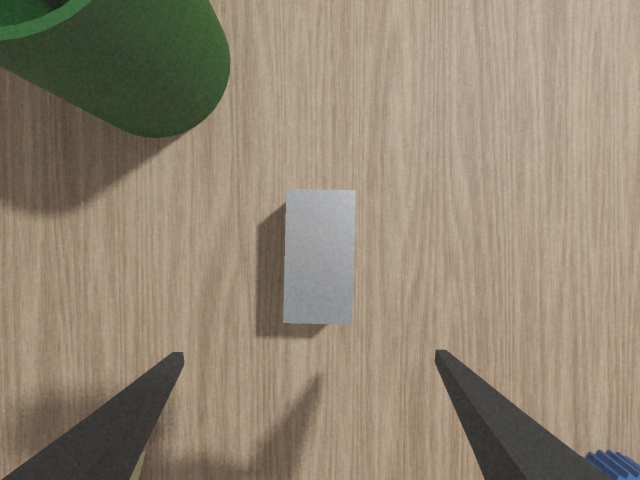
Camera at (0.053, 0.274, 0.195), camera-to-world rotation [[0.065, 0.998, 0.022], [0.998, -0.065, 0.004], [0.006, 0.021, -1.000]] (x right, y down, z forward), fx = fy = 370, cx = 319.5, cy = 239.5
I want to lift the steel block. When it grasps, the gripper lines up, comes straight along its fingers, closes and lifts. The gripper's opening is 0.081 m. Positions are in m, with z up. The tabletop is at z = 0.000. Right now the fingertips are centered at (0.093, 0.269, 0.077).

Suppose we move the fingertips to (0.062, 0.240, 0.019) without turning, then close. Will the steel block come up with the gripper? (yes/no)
no

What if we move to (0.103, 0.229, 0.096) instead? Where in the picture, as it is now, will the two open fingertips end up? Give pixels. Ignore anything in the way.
(15, 427) and (315, 424)
